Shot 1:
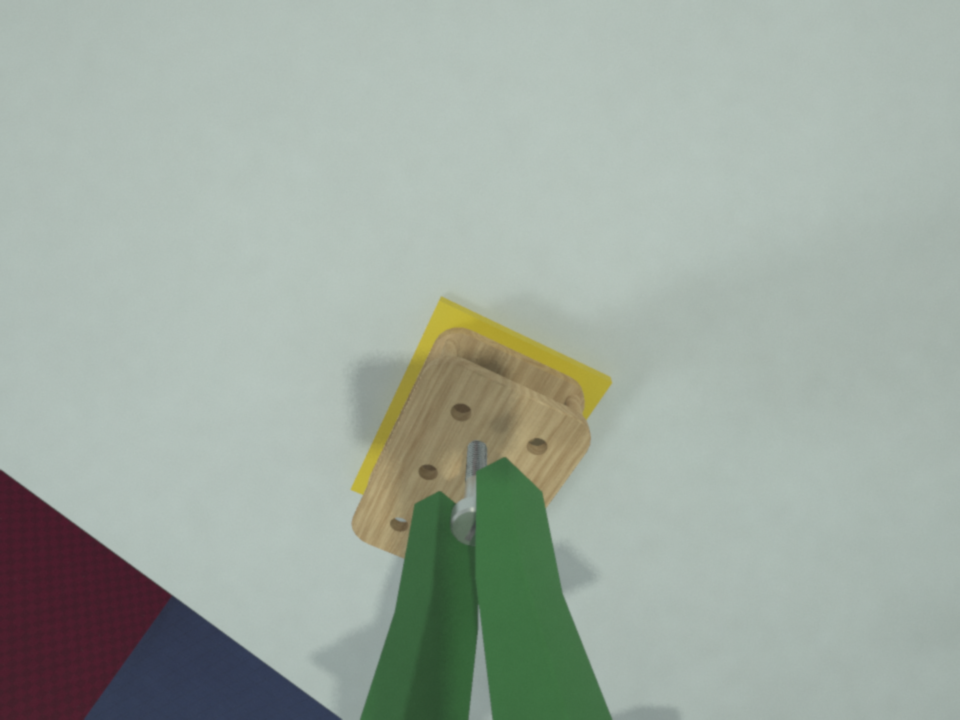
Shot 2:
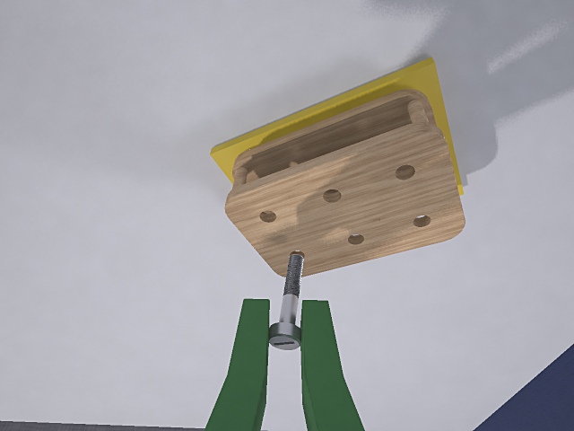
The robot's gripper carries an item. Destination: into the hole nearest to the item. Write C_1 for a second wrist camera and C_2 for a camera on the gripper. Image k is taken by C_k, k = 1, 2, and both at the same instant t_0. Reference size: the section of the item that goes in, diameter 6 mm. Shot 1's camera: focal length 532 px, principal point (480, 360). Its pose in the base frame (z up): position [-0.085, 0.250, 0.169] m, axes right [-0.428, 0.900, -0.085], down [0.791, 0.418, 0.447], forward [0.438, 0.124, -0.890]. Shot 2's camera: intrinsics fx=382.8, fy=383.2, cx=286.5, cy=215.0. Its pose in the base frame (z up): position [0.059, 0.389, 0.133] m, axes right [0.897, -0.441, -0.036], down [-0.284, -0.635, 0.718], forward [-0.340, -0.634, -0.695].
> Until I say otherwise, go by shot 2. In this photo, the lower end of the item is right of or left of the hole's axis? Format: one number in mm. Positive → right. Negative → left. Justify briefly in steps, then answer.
Tip at (296, 258), hole at (297, 255)
Gap along the axis ≈ 8.4 mm
Pushed straight in, it lands at (296, 242)
Its miss has a component of 0.5 px left
Scale that way ≈ 2.37 px/mm
Offset = 0.5 / 2.37 = 0.2 mm
Final answer: -0.2

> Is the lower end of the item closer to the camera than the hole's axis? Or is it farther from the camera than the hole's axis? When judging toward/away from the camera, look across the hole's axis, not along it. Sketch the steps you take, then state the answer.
Shot 2: tip at (296, 258), hole at (297, 255)
Shot 1: tip at (477, 448), hole at (461, 412)
Let g be the gap along the axis, d the offset away from shot 2's camera, and s the offset to the right in shot 2
s ≈ -0.2 mm
In shot 2 it looks 1.0 mm out along the axis: 0.79 g + 0.62 d = 1.0
In shot 1 it looks 9.3 mm out along the axis: 0.55 g - 0.54 d + 0.64 s = 9.3
Solving: g = 8.3 mm, d = -9.0 mm
Final answer: Closer

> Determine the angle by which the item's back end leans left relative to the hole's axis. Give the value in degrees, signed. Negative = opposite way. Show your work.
Tip at (296, 258)
30 mm back along its center line: (286, 327)
If it were straight, that would be at (294, 327)
The difference has a component of 8.6 px left
At about 2.91 px/mm, that's 8.6 / 2.91 = 3.0 mm
Its back end leans asin(3.0 / 30) = 6° that way, so its tip points right
Final answer: +6

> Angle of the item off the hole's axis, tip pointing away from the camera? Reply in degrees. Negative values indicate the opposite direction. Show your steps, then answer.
Tip at (296, 258)
30 mm back along its center line: (286, 327)
If it were straight, that would be at (294, 327)
The difference has a component of 0.6 px farther from the camera
At about 1.41 px/mm, that's 0.6 / 1.41 = 0.4 mm
Its back end leans asin(0.4 / 30) = 1° that way, so its tip points closer to the camera
Final answer: -1

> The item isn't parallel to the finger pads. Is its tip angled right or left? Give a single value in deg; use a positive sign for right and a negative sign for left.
+7
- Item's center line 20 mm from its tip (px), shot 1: (475, 488)
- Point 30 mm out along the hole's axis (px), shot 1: (447, 474)
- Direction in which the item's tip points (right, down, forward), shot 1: [0.02, -0.38, 0.92]
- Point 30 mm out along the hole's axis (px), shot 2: (295, 318)
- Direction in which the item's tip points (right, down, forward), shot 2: [0.13, -0.72, 0.68]
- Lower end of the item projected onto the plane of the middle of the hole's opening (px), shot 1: (479, 432)
